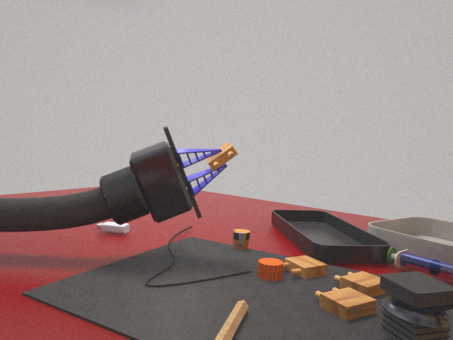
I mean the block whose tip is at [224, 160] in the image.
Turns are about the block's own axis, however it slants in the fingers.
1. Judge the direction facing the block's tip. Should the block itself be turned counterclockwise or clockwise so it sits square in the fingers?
clockwise

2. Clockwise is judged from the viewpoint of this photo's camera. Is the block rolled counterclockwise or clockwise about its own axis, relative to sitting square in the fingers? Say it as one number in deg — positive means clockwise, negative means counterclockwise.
-15.3

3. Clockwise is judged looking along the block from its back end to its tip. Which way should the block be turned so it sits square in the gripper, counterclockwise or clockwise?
counterclockwise

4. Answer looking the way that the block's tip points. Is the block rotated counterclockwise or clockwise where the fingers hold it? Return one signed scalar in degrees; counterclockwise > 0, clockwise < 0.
-15.3
